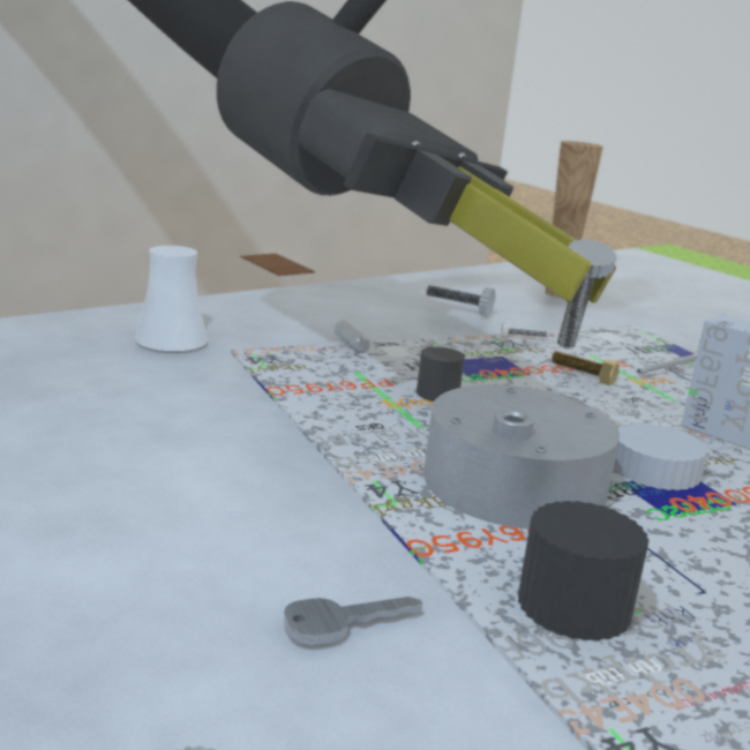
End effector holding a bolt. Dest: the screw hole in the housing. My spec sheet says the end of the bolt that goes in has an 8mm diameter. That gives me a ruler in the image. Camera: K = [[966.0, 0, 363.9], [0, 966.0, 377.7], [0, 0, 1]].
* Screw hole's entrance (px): [514, 416]
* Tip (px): [565, 344]
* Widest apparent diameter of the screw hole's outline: 21 px
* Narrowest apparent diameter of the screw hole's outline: 8 px
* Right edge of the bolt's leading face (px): [575, 346]
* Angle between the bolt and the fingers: 88.1 deg
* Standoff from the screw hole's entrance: 23.7 mm
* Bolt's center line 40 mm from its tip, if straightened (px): [582, 250]
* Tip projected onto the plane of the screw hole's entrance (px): [556, 396]
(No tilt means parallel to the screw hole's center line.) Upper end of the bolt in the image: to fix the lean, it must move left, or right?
left
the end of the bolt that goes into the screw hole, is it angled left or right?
left
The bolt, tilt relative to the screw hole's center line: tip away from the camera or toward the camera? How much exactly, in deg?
Away, 18.7 deg
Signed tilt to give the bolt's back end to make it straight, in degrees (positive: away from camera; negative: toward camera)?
+18.7°
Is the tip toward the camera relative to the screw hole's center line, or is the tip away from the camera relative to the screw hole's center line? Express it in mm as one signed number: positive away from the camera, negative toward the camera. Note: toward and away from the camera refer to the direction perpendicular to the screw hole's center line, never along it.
31.2
